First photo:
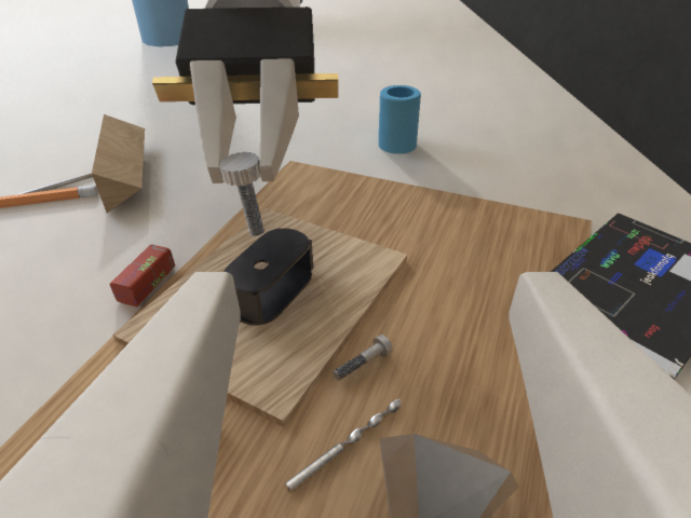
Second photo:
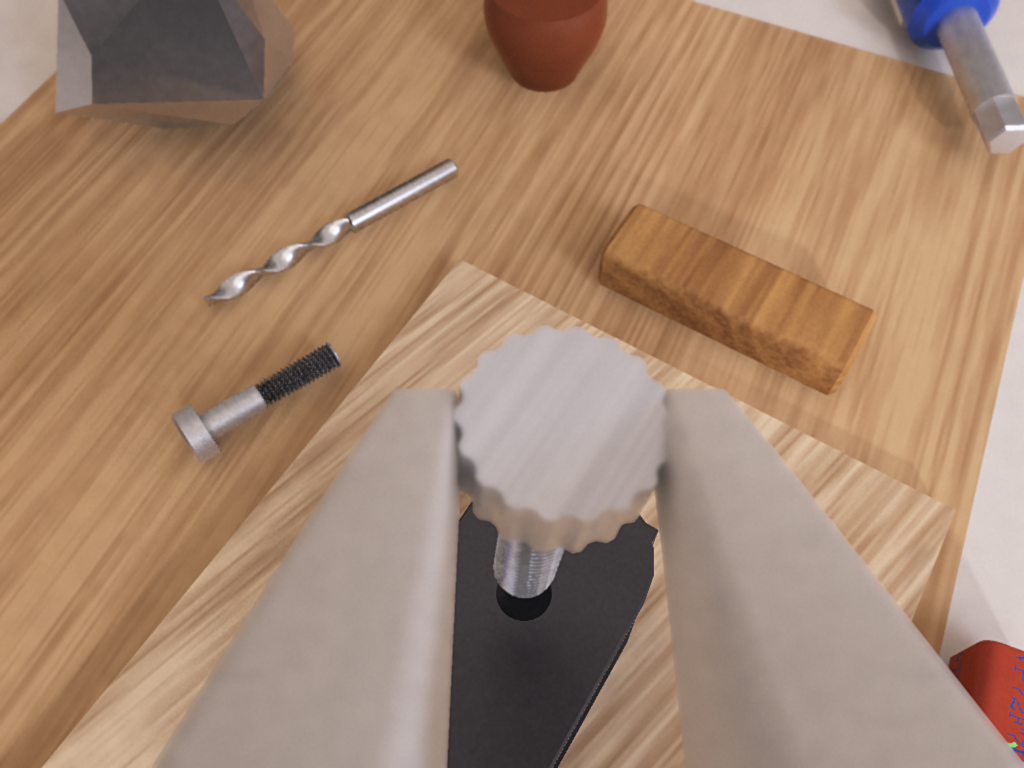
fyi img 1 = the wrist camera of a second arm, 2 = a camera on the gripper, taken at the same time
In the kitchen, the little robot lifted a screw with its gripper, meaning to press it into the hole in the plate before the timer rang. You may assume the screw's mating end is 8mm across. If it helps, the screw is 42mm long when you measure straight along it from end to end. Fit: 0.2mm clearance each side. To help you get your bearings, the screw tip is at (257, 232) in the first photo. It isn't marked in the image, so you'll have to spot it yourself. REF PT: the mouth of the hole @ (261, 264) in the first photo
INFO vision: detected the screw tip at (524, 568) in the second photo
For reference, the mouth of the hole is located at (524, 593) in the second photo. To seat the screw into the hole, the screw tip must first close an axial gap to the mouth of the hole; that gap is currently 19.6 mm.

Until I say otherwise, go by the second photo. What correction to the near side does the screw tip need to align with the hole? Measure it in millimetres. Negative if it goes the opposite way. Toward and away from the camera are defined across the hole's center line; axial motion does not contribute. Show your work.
The second photo: tip at (524, 568), hole at (524, 593)
The first photo: tip at (257, 232), hole at (261, 264)
Let g be the gap along the axis, d the offset away from the second photo's camera, and s the offset to the right in the second photo
s ≈ 0.0 mm
In the second photo it looks 3.0 mm out along the axis: 0.28 g + 0.96 d = 3.0
In the first photo it looks 16.9 mm out along the axis: 0.78 g - 0.62 d + 0.12 s = 16.9
Solving: g = 19.6 mm, d = -2.6 mm
=> -2.6

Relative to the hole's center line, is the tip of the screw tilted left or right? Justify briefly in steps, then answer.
Tip at (524, 568)
30 mm back along its center line: (549, 474)
If it were straight, that would be at (525, 472)
The difference has a component of 24.4 px right
At about 10.13 px/mm, that's 24.4 / 10.13 = 2.4 mm
Its top leans asin(2.4 / 30) = 5° that way, so its tip points left
=> left

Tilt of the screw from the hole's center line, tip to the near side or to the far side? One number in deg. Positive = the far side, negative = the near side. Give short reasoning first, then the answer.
Tip at (524, 568)
30 mm back along its center line: (549, 474)
If it were straight, that would be at (525, 472)
The difference has a component of 0.7 px to the near side
At about 9.29 px/mm, that's 0.7 / 9.29 = 0.1 mm
Its top leans asin(0.1 / 30) = 0° that way
=> 0
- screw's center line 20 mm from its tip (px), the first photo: (249, 200)
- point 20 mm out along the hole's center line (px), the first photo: (256, 234)
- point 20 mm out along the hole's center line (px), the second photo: (524, 547)
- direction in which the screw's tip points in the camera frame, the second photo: [-0.08, 0.49, 0.87]
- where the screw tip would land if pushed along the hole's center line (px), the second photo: (523, 611)
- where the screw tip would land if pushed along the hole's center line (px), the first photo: (261, 261)
